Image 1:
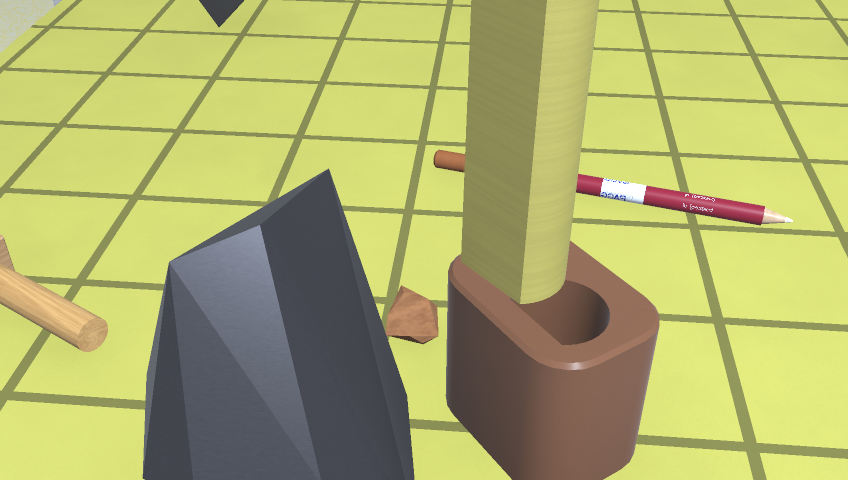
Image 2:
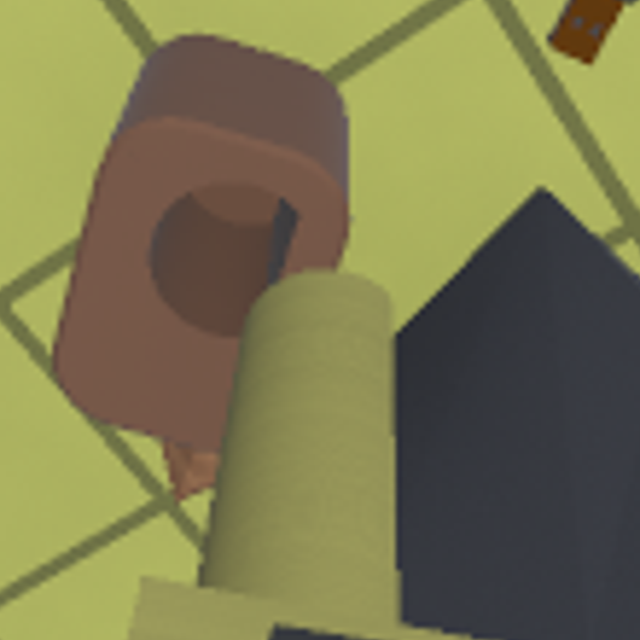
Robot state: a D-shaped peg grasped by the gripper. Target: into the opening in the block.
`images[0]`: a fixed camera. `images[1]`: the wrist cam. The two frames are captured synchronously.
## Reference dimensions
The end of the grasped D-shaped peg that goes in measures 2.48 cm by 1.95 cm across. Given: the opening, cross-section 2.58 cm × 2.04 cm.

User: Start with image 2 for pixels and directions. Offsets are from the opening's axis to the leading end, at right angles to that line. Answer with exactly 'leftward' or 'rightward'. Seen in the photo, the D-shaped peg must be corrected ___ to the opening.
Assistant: leftward
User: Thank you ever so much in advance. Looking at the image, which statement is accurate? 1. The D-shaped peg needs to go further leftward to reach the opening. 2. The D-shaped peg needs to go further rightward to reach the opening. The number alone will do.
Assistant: 1
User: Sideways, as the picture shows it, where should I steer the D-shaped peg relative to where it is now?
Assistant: Further left
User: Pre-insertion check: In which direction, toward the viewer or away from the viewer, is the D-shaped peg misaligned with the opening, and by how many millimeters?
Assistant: Away from the viewer, 4.0 mm
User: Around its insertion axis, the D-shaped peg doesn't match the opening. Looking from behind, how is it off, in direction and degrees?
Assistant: Counter-clockwise by 6°
